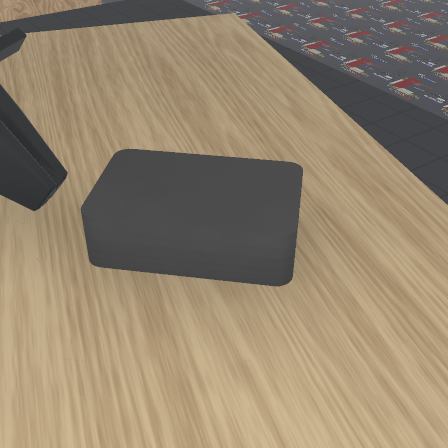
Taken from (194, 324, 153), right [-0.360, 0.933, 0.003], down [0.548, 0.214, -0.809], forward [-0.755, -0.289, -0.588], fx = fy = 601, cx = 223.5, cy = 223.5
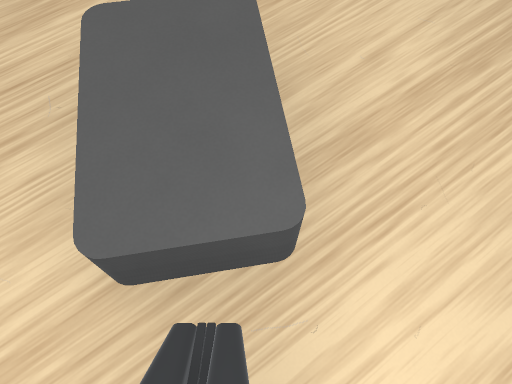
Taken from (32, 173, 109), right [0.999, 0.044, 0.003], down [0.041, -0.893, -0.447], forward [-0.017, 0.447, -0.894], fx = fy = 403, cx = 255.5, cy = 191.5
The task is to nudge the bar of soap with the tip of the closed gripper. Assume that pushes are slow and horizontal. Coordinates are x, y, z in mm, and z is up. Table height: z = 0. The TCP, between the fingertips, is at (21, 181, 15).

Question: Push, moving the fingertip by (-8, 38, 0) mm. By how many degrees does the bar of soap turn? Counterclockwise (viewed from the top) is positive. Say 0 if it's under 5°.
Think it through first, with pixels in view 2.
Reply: The push goes from (208, 350) to (193, 194).
In view 2, it goes mostly up.
The center of mass is at (186, 126). Projected to the push's height, it's at (185, 121).
The push's line passes through the center of mass.
Pushing up, through the center of mass, slides it with almost no turn.
Answer: 0
